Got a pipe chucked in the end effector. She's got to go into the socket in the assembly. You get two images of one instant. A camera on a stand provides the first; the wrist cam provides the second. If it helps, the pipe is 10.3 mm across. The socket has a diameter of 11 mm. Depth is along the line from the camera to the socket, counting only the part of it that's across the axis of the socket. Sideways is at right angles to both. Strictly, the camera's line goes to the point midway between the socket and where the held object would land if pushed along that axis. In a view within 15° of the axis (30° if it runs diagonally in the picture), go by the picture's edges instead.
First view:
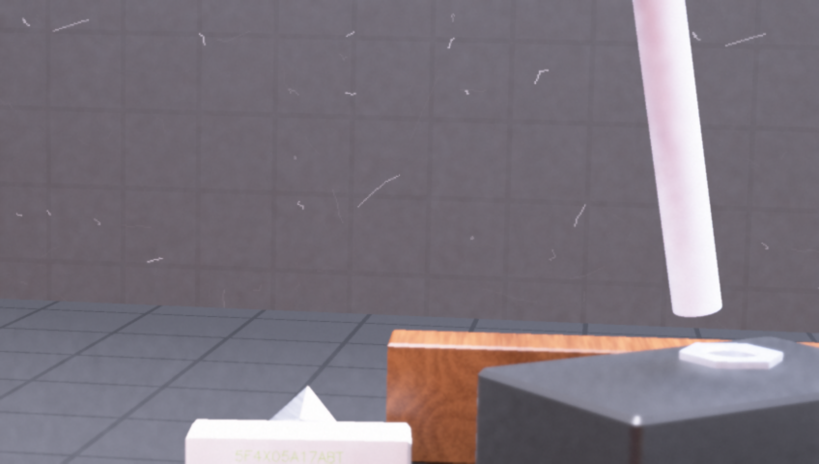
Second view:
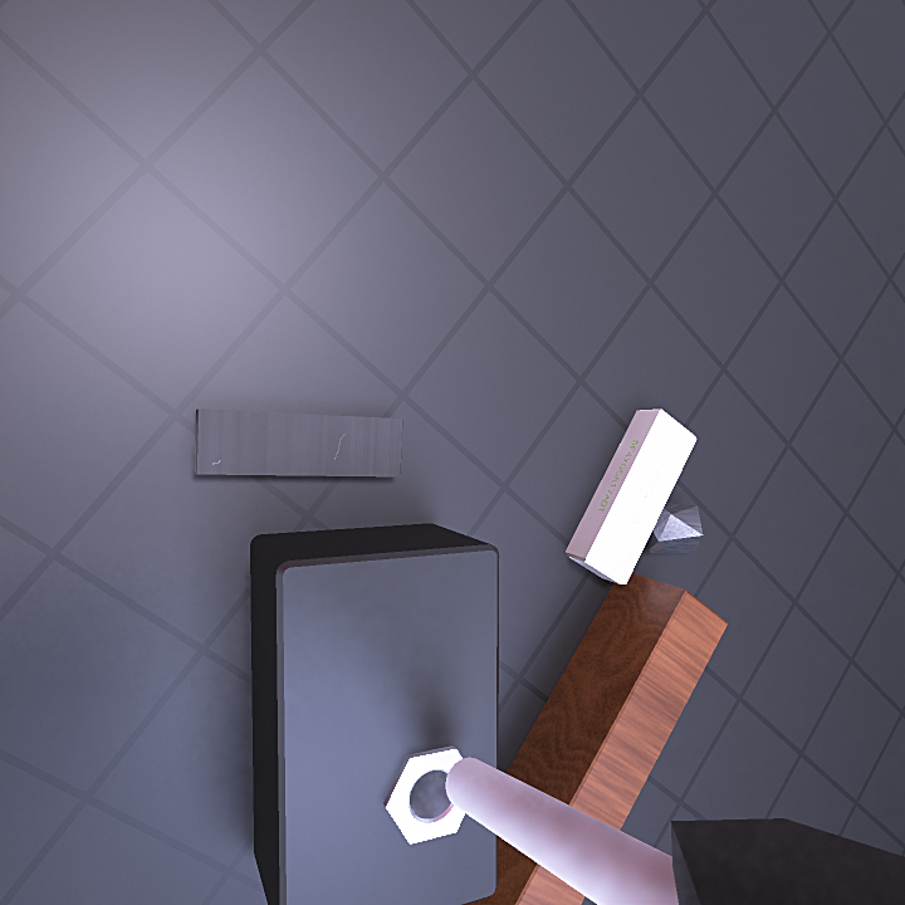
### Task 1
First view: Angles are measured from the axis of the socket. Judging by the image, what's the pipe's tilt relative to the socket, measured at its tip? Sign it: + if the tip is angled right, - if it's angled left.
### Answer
9°

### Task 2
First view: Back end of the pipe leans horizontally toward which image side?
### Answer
Left

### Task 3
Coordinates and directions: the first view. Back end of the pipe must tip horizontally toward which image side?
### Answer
Right

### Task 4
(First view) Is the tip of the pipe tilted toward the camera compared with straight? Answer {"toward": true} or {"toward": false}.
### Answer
{"toward": false}

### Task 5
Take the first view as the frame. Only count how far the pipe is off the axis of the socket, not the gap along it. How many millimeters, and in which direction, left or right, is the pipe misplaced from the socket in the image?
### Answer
7.6 mm, left

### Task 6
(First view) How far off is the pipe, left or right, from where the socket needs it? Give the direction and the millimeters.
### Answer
7.6 mm left

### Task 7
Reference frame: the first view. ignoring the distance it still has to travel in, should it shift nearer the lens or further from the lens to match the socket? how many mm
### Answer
further from the lens, 1.7 mm

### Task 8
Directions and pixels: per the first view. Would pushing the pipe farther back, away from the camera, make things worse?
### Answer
No

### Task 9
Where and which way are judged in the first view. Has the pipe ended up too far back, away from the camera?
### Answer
No
